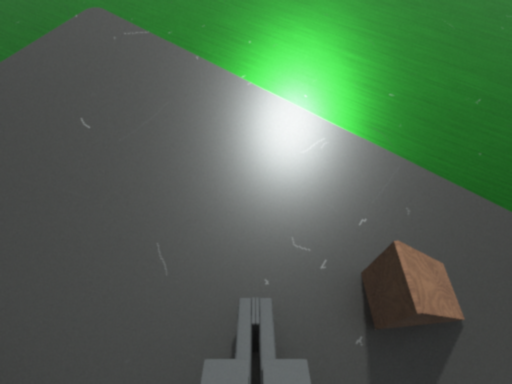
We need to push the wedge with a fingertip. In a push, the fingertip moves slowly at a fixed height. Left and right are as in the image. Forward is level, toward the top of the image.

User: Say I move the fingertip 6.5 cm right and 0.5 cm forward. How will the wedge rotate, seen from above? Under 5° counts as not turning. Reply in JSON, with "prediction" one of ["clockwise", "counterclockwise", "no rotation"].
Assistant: {"prediction": "no rotation"}

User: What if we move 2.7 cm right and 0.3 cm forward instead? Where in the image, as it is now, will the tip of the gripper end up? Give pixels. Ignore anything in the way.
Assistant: [308, 304]
